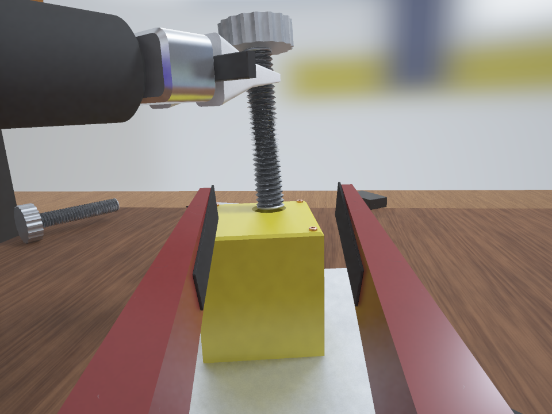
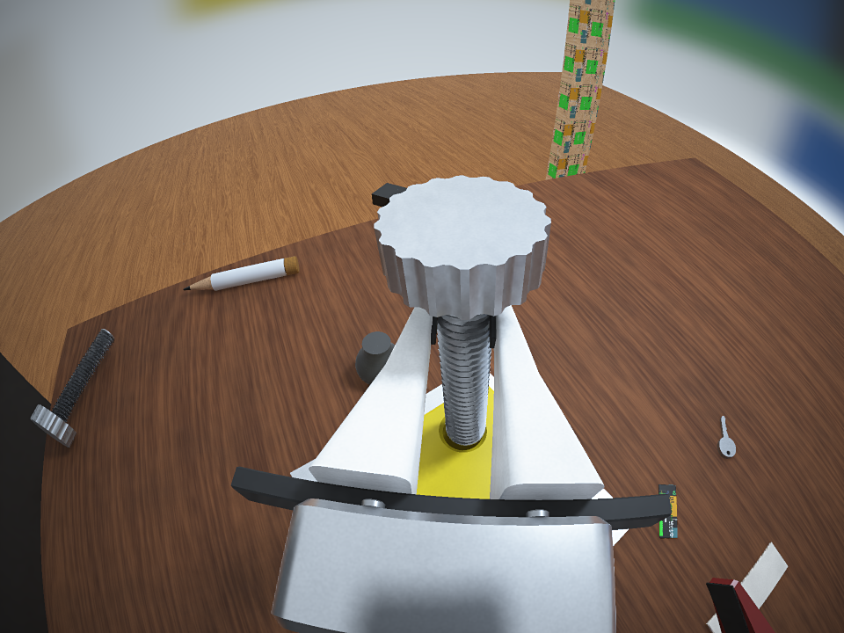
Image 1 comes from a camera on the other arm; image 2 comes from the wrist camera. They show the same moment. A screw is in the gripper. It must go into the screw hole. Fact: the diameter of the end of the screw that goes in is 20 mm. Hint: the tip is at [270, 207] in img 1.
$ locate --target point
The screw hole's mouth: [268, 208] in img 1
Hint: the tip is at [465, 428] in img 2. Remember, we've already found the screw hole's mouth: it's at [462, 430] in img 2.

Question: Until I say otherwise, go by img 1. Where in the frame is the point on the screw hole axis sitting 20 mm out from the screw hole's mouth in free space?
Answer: [267, 180]
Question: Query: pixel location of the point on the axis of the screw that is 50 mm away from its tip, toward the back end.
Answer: [264, 135]
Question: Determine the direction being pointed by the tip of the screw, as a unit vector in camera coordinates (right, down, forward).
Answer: [0.08, 0.98, 0.18]
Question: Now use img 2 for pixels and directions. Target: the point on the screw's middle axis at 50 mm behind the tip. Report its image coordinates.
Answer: [465, 370]
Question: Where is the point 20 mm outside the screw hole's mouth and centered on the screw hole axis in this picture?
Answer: [466, 411]
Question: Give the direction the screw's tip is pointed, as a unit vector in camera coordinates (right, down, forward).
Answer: [0.09, 0.69, 0.72]
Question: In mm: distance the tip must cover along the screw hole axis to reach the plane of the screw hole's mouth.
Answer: 0.9 mm
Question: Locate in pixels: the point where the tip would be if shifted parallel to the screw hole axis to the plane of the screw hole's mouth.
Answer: [465, 429]
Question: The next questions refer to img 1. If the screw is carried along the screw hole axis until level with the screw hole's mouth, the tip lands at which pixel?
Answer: [270, 208]
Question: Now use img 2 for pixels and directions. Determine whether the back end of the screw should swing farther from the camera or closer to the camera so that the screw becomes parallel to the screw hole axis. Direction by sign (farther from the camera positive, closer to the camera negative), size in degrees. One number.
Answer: 0
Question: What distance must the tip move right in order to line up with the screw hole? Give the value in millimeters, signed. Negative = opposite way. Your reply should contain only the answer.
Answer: -1.1
